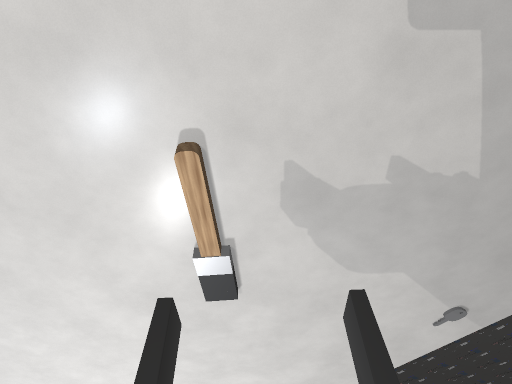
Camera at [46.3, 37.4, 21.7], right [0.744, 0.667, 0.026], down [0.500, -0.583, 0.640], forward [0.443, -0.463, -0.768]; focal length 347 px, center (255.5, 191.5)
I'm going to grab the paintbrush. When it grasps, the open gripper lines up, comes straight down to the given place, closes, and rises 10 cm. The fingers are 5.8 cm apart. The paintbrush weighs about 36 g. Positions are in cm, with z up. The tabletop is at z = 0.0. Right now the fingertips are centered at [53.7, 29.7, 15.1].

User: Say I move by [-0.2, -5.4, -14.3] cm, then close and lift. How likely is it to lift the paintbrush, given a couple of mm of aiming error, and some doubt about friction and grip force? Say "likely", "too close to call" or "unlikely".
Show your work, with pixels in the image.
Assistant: Open fingertips: [162, 163] and [241, 160]
Their height above the table: 0.8 cm
Way in: clear.
The fingers overlap it by 0.4 cm from their tips.
Width at the pads: 1.8 cm
Once gripped, the pads press on it head-on.
Weight: about 36 g
Center of mass: [210, 245], 9.3 cm horizontally from the middle of where it's gripped
The pads can hold that.
Answer: likely
